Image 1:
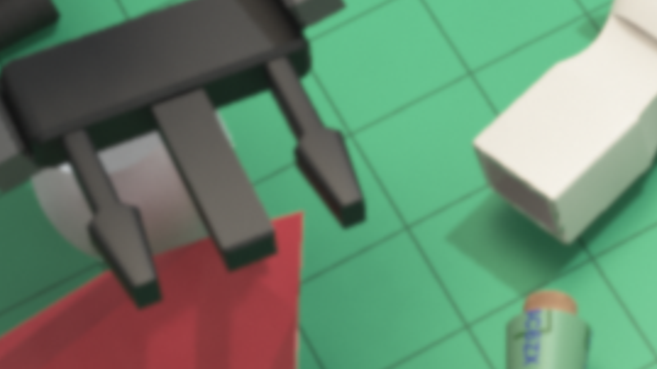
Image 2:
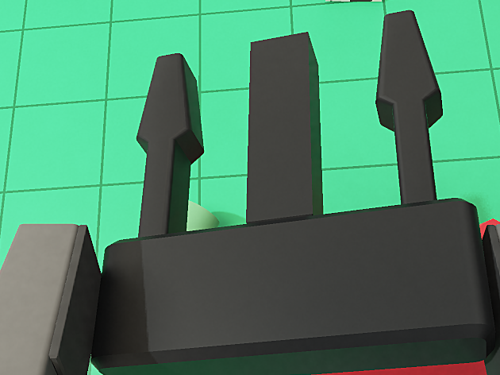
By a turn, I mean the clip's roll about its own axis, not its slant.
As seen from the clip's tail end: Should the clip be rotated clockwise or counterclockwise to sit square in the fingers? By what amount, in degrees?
15° clockwise
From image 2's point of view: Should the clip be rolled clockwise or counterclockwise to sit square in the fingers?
Clockwise
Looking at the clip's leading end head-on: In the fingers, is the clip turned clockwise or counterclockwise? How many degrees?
15° clockwise
